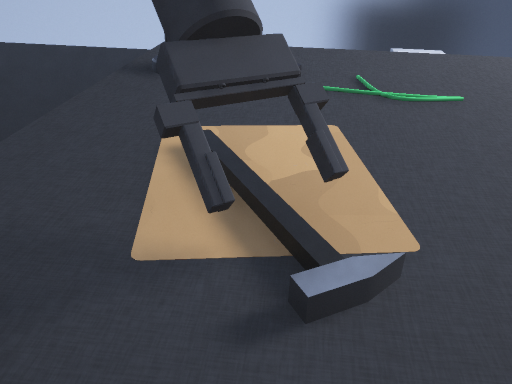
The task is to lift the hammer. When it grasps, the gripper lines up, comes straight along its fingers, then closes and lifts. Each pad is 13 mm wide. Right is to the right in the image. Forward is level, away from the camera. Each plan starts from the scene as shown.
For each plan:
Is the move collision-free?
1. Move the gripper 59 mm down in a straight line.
No.
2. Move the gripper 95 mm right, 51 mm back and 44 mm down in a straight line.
No.
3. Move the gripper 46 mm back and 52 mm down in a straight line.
No.
